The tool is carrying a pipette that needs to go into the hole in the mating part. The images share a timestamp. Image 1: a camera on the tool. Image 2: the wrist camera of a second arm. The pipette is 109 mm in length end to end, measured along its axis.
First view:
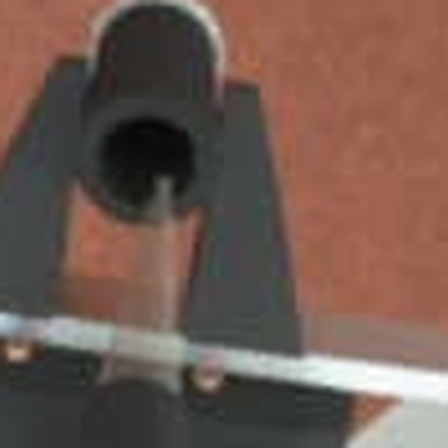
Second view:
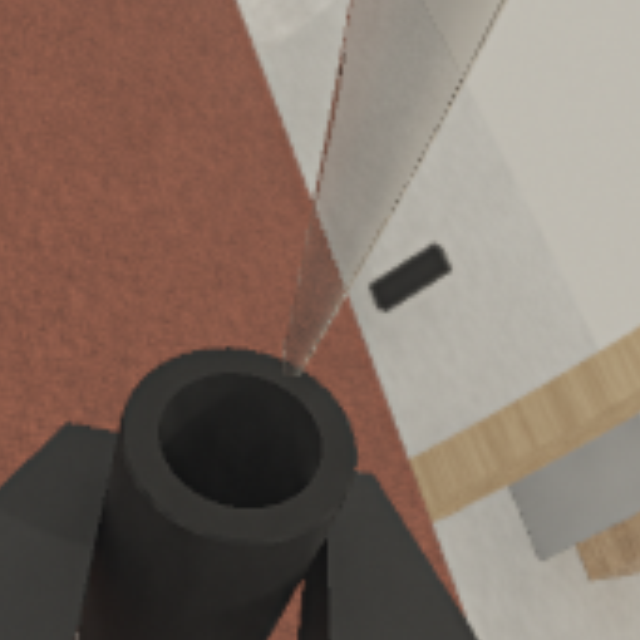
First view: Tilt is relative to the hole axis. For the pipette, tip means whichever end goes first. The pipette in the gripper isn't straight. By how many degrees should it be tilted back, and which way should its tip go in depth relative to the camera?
8°, tip away from the camera
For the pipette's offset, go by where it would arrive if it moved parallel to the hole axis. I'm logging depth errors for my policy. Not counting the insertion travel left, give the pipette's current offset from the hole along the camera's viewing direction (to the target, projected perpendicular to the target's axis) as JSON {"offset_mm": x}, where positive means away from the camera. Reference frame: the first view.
{"offset_mm": -1}
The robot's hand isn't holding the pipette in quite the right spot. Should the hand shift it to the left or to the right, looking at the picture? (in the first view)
It should shift it to the left.
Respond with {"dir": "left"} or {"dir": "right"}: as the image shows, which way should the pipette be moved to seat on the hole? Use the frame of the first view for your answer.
{"dir": "left"}
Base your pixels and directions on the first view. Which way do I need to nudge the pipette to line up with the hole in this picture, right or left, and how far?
Left, 3 mm
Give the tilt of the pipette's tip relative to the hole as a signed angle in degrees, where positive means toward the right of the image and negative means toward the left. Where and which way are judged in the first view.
+2°
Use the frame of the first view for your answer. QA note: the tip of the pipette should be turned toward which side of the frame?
Left
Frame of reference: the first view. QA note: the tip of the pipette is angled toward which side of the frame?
Right
